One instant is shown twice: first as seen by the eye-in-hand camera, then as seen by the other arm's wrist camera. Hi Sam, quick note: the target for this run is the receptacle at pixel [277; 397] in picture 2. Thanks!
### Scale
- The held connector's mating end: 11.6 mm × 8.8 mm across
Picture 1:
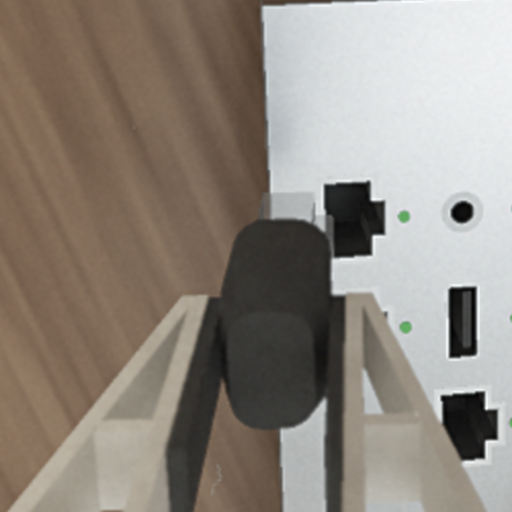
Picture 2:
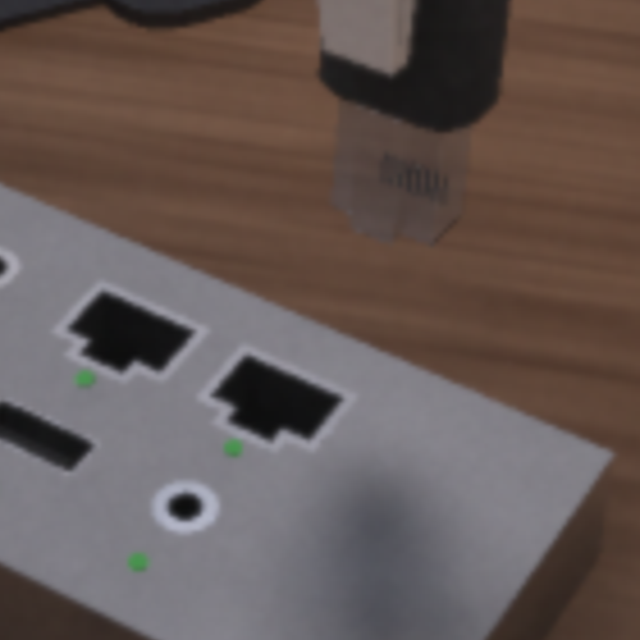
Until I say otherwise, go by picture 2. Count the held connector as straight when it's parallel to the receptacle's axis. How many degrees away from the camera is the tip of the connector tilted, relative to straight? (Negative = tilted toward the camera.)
-7°
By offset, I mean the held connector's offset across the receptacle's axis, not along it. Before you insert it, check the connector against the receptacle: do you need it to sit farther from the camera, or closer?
Closer
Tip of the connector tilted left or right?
Left
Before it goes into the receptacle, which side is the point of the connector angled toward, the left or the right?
It's angled toward the left.
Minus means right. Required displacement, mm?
12 mm
